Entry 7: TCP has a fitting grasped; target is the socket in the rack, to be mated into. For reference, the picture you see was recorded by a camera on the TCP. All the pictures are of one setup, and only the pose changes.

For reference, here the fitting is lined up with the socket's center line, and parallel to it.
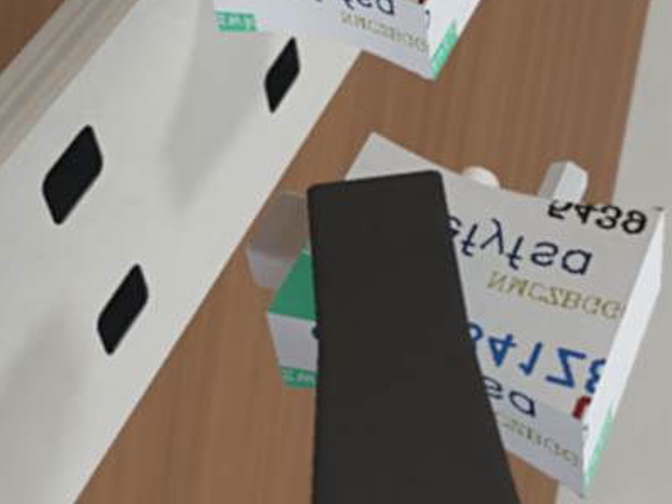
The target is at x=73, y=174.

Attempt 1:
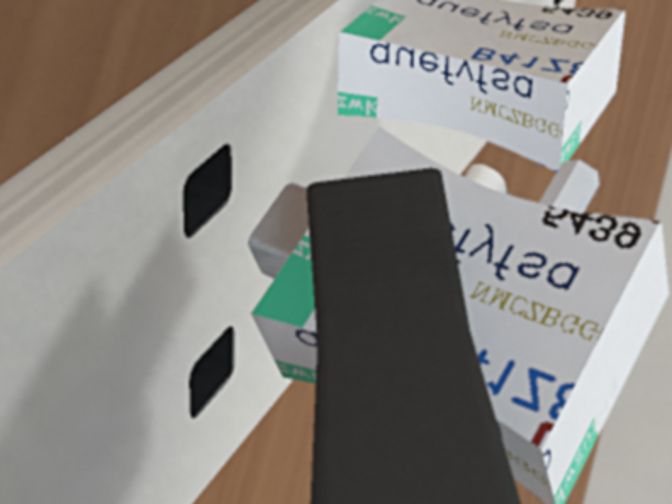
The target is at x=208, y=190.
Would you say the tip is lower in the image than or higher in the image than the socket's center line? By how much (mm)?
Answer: 1.6 mm lower

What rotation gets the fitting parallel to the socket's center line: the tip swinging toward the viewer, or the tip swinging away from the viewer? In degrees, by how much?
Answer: 6° toward

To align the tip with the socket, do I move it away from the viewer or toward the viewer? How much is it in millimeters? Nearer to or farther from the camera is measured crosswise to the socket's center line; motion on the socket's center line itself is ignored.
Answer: 2.5 mm away

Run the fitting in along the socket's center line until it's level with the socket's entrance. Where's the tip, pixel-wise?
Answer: x=193, y=201

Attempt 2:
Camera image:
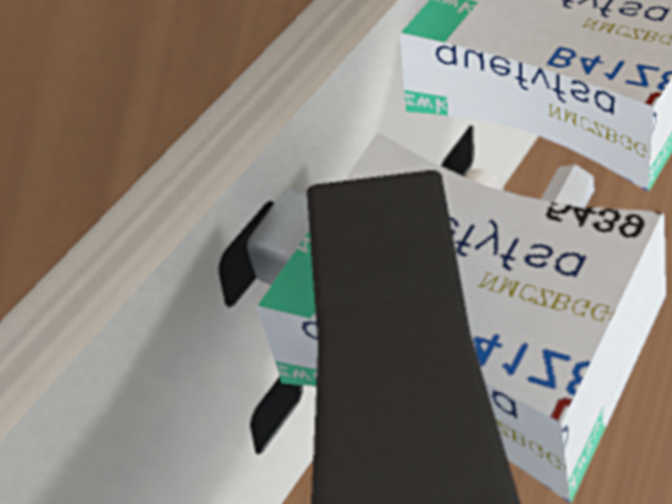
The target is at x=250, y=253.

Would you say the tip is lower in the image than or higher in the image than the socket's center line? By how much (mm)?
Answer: 2.7 mm higher

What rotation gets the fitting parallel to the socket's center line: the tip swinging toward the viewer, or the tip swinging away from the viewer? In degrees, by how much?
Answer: 1° toward

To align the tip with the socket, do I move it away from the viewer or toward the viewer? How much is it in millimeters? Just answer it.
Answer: 2.2 mm toward

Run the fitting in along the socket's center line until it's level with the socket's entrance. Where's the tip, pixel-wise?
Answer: x=269, y=232

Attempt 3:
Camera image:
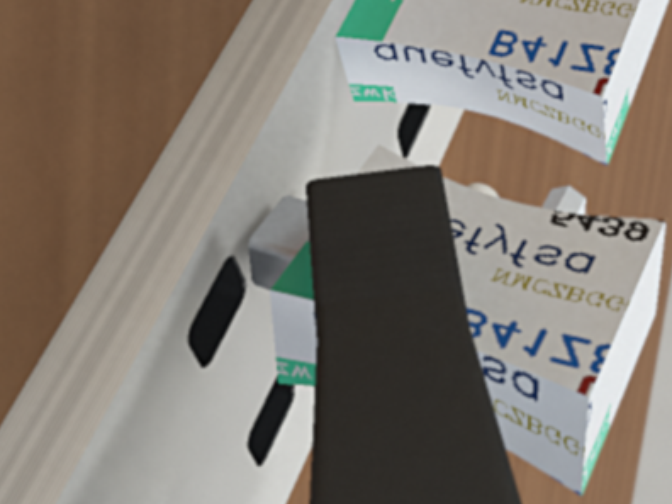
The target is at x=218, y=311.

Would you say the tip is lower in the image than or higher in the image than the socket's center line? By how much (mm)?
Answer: 8.4 mm higher

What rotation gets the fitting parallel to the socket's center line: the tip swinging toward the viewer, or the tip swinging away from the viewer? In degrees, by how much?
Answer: 0°

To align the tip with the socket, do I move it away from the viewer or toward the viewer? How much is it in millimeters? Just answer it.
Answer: 2.9 mm toward

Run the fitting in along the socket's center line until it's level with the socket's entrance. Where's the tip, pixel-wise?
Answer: x=255, y=234

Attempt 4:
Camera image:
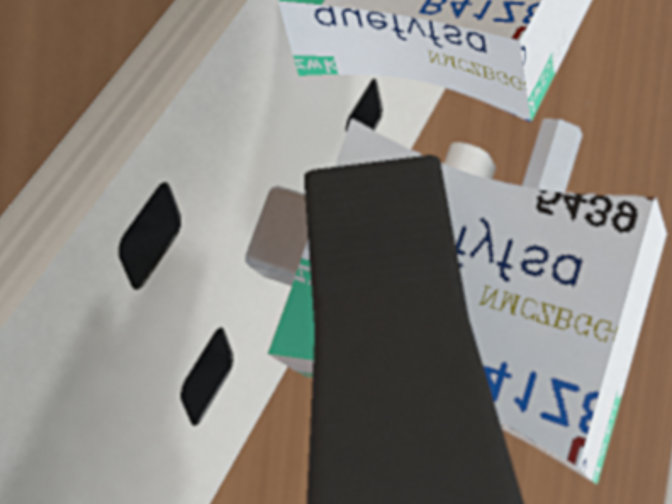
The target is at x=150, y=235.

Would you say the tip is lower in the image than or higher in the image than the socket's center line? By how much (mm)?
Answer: 3.7 mm higher

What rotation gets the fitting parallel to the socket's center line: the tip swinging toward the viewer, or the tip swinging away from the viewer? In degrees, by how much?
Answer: 3° away

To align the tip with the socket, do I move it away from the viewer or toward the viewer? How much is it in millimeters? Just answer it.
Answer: 2.6 mm toward

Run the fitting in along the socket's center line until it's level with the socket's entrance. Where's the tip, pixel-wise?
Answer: x=173, y=204

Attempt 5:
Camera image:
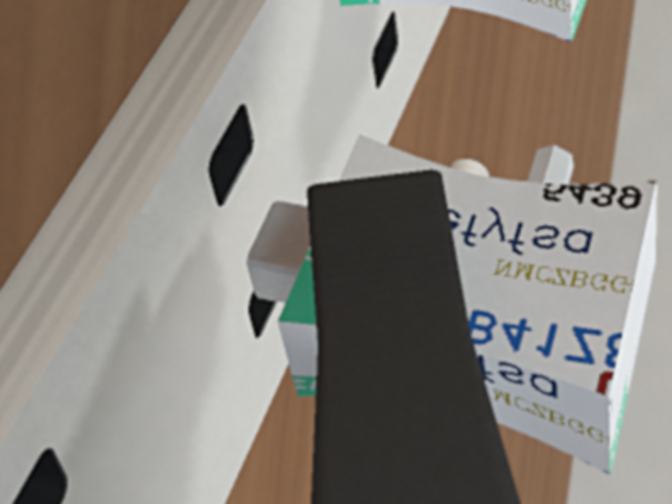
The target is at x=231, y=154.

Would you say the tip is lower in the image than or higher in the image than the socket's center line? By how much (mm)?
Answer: 8.7 mm lower

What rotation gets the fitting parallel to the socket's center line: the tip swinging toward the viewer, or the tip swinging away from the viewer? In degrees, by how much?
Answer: 0°

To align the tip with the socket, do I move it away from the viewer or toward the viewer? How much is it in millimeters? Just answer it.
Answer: 6.0 mm away

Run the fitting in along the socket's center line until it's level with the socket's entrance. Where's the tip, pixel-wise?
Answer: x=191, y=229

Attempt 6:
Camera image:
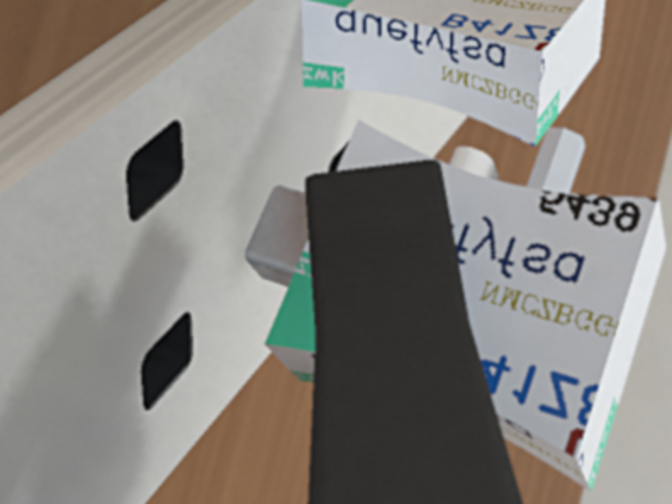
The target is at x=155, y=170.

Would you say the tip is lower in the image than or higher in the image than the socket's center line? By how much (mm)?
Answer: 2.4 mm lower

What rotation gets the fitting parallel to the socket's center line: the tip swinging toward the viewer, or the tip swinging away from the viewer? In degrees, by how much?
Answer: 0°

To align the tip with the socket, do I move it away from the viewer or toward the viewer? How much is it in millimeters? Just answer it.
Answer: 6.6 mm toward

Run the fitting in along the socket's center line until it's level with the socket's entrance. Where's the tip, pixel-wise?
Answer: x=178, y=202

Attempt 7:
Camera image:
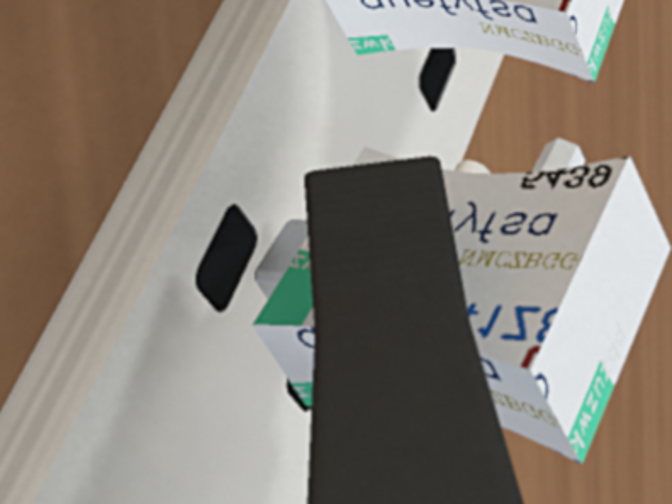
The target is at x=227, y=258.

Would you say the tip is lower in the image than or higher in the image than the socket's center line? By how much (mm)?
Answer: 0.6 mm higher

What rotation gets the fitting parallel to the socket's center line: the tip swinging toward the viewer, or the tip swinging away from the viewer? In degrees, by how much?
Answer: 9° toward

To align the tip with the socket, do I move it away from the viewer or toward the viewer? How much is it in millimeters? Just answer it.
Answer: 1.9 mm toward

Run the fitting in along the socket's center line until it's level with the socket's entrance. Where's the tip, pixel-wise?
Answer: x=237, y=254
